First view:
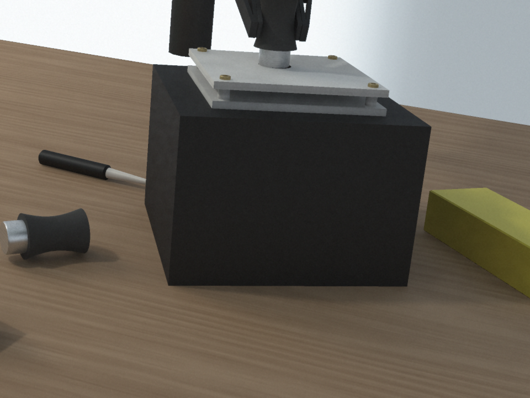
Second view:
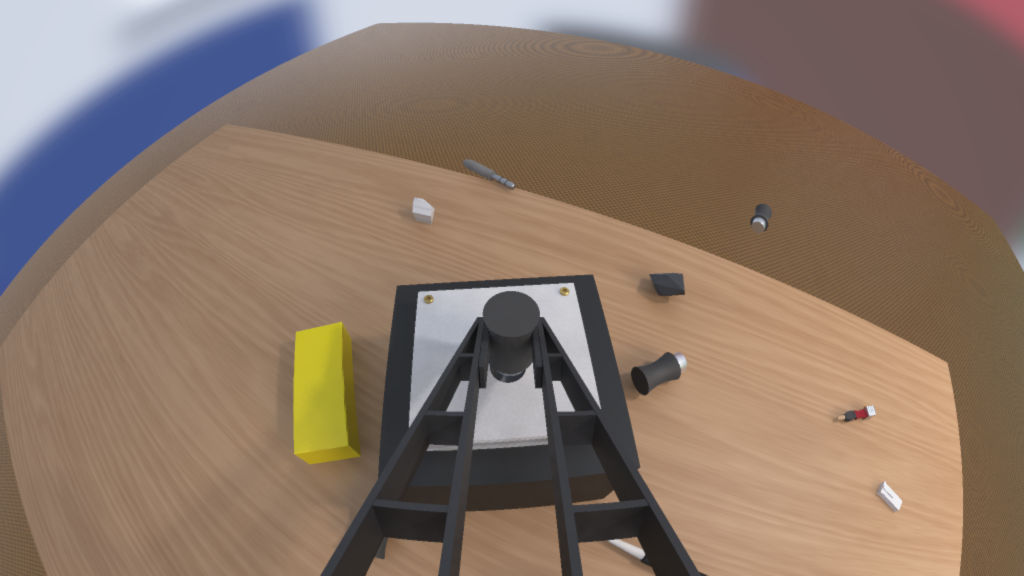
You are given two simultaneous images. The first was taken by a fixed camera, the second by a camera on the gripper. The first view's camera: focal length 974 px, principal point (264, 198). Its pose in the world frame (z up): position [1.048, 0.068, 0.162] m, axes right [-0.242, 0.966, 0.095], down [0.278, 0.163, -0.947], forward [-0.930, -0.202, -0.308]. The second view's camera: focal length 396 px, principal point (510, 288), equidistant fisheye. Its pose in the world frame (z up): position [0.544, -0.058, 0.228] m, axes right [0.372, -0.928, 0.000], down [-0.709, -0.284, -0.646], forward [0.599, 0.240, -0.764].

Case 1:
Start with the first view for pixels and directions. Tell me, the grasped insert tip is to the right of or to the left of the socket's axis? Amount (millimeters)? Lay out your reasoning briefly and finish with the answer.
Bottom at (273, 65), socket at (274, 65)
Gap along the axis ≈ 0.3 mm
Pushed straight in, it lands at (273, 65)
Its miss has a component of 1.0 px left
Scale that way ≈ 2.2 px/mm
Offset = 1.0 / 2.2 = 0.5 mm
Answer: 0.5 mm left
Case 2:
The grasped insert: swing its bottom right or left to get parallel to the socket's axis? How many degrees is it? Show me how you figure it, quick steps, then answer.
Bottom at (273, 65)
20 mm back along its center line: (277, 20)
If it were straight, that would be at (278, 20)
The difference has a component of 0.7 px left
At about 2.24 px/mm, that's 0.7 / 2.24 = 0.3 mm
Its rear end leans asin(0.3 / 20) = 1° that way, so its bottom points right
Answer: 1° left
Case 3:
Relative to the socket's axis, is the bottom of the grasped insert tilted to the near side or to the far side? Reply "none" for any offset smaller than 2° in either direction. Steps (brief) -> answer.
If it were straight, the grasped insert would be seen about 80° from end-on
It's seen about 80° from end-on
Its rear end leans 80 - 80 = 0°
Answer: none
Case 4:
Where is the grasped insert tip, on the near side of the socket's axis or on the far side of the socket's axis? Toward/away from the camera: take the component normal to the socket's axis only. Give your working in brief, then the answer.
The first view: bottom at (273, 65), socket at (274, 65)
The second view: bottom at (509, 361), socket at (508, 366)
Let g be the gap along the axis, d the offset away from the first view's camera, and s the offset to the right in the first view
s ≈ -0.5 mm
In the first view it looks -0.1 mm out along the axis: 0.98 g + 0.18 d = -0.1
In the second view it looks 2.0 mm out along the axis: 0.48 g - 0.86 d + 0.15 s = 2.0
Solving: g = 0.3 mm, d = -2.2 mm
Answer: Near side
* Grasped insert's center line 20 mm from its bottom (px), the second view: (510, 335)
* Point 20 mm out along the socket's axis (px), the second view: (507, 340)
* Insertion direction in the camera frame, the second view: [0.00, 0.65, 0.76]
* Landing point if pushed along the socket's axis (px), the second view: (509, 362)
